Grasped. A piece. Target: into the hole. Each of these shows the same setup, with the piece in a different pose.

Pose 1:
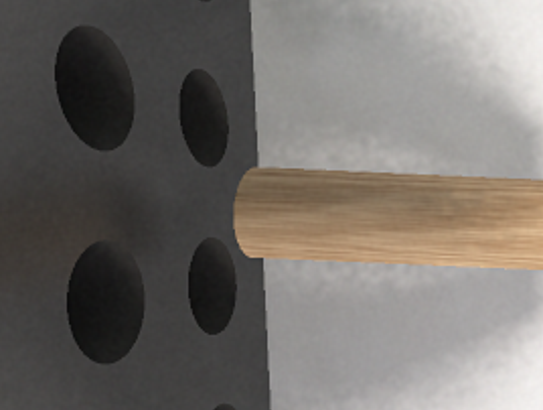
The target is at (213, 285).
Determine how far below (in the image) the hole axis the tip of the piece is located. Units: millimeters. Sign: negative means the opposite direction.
-9
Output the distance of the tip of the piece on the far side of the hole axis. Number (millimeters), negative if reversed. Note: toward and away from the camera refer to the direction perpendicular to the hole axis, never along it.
-4
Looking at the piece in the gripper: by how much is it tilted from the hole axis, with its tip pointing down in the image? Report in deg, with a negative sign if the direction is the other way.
-5
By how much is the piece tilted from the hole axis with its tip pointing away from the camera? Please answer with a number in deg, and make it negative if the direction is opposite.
+2
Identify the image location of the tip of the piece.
(256, 212)
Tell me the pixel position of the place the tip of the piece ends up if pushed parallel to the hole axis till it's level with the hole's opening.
(194, 215)

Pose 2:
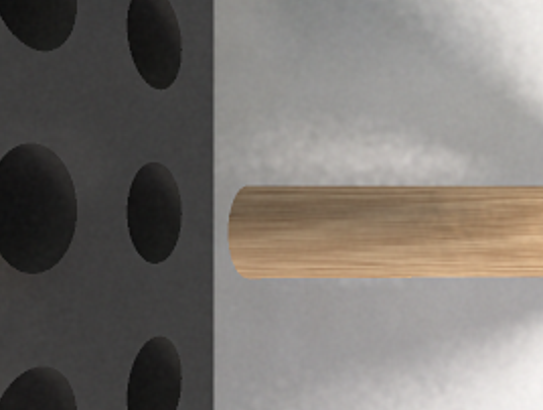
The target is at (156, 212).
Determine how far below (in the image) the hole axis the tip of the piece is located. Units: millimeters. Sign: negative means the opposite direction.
+2
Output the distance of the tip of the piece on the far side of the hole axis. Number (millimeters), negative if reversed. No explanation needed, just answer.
-3
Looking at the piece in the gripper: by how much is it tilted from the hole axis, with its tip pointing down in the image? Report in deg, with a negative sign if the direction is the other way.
0
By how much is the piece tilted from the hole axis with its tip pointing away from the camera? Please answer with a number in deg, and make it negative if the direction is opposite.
+1
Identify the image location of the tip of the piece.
(249, 232)
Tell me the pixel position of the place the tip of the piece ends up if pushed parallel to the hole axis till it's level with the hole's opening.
(143, 232)

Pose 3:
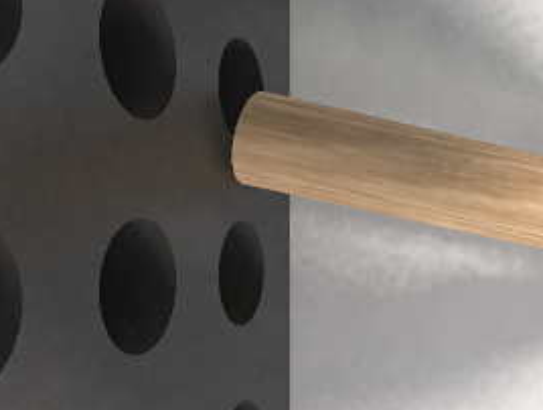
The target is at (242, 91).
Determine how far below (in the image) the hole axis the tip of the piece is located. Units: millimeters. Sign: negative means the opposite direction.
+5
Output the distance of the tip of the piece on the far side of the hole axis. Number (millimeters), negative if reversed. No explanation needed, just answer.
-1
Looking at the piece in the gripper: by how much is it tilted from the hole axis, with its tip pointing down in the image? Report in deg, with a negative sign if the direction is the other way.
-13
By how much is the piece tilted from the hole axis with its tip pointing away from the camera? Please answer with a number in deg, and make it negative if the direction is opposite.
0
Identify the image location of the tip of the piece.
(254, 137)
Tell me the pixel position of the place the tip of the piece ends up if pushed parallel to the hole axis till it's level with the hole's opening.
(242, 137)

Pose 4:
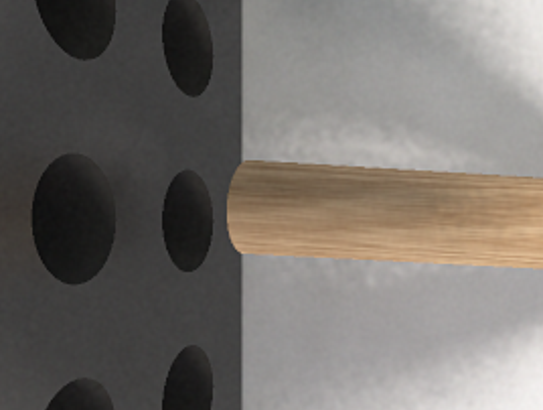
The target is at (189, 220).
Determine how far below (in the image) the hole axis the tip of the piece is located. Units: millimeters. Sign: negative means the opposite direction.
-2
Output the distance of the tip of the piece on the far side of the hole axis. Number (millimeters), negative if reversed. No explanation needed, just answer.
-2
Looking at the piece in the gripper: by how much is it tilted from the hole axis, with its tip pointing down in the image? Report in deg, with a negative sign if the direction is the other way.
-3
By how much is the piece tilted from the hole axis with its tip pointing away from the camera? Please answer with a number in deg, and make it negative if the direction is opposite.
0
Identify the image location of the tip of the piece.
(247, 206)
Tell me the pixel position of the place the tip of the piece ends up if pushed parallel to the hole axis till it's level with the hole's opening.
(178, 206)
